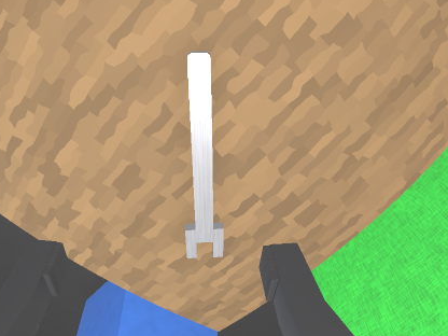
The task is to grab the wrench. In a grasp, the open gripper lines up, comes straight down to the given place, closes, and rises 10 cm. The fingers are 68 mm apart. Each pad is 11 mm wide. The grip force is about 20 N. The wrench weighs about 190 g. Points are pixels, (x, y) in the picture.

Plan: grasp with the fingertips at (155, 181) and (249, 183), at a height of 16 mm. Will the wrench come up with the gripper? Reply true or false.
false
